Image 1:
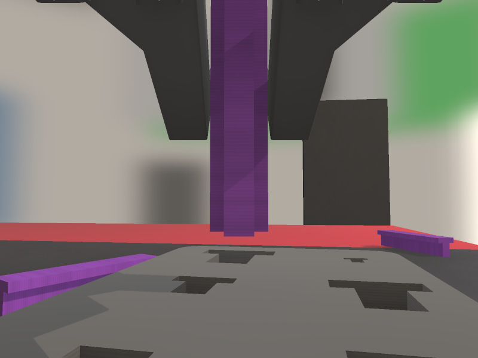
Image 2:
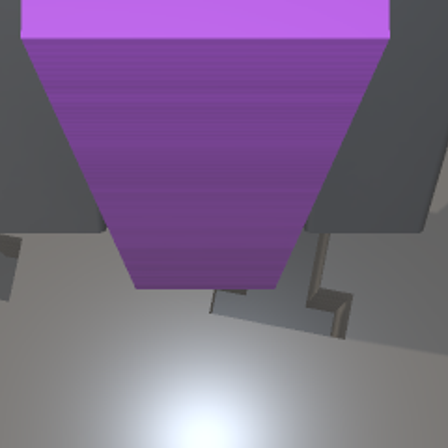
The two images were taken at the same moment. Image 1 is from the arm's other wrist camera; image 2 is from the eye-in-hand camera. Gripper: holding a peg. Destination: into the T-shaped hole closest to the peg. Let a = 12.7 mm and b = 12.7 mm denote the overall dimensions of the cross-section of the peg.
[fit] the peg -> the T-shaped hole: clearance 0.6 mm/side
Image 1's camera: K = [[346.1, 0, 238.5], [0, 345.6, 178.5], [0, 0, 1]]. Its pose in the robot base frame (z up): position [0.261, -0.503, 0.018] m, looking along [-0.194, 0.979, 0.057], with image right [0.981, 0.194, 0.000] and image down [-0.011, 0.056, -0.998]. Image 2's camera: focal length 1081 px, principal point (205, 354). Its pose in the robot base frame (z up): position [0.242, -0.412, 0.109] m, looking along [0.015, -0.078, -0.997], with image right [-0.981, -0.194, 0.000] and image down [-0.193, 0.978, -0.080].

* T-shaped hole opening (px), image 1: (198, 284)
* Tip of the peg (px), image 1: (238, 233)
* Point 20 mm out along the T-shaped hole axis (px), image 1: (198, 190)
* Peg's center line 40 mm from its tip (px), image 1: (238, 46)
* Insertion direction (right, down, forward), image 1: [0.00, 1.00, -0.06]
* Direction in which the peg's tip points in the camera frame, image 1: [0.00, 1.00, -0.06]
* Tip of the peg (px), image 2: (205, 220)
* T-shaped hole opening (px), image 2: (290, 259)
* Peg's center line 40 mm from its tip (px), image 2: (205, 72)
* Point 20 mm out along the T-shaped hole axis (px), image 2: (308, 219)
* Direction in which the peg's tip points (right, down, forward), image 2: [0.00, 0.08, 1.00]
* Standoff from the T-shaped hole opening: 11.0 mm
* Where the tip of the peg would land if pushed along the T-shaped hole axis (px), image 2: (205, 242)
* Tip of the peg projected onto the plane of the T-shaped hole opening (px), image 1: (238, 286)
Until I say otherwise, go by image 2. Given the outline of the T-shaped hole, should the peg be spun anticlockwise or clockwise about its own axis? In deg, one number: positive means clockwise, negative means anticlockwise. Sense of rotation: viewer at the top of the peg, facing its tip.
11
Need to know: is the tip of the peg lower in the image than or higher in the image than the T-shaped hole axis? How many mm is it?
Higher, 1.8 mm
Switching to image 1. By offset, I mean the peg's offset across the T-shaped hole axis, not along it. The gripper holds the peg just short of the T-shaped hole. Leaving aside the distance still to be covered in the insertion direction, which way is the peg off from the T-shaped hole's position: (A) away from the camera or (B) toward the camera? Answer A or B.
B
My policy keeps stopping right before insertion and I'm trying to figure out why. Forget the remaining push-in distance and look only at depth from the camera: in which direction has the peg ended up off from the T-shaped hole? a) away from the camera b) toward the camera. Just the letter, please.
b
